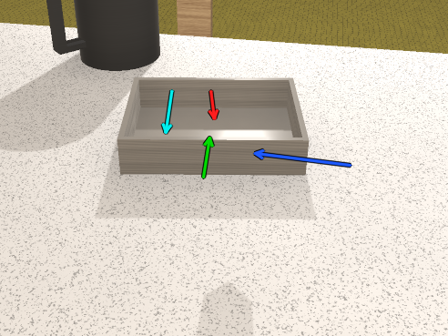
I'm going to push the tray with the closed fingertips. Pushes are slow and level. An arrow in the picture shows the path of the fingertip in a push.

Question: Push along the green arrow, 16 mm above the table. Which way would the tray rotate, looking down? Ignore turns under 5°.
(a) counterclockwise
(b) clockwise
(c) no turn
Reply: c
